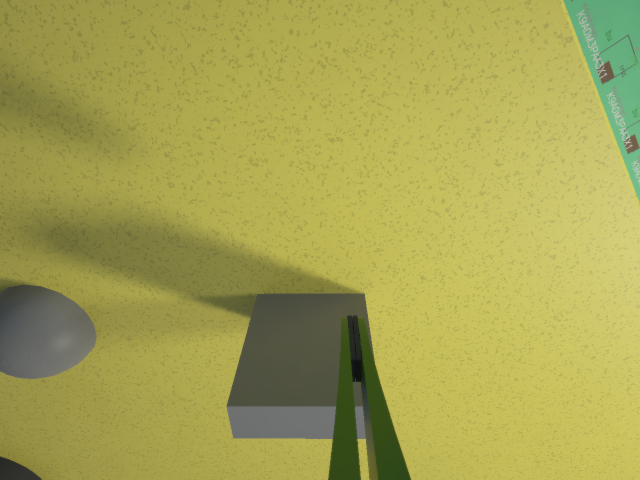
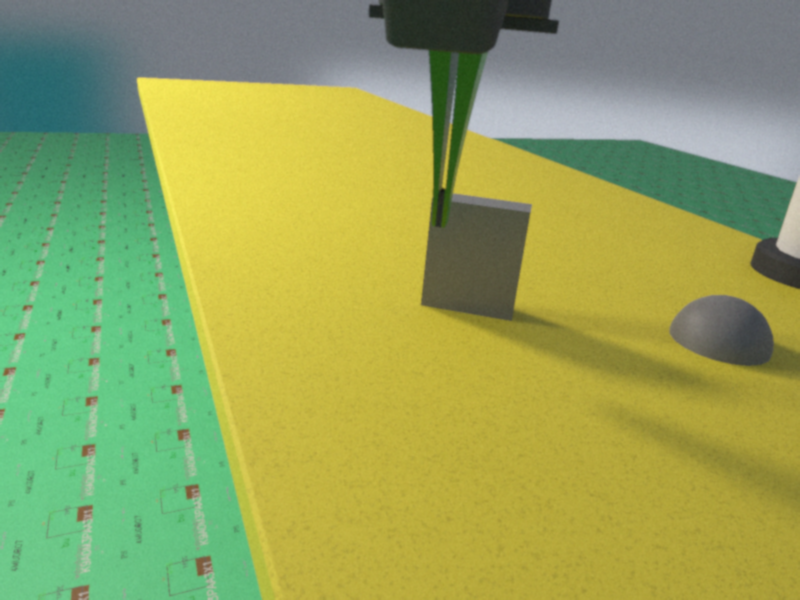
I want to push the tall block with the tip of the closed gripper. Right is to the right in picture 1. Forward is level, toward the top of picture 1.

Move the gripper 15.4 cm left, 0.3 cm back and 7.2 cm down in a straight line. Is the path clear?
No.
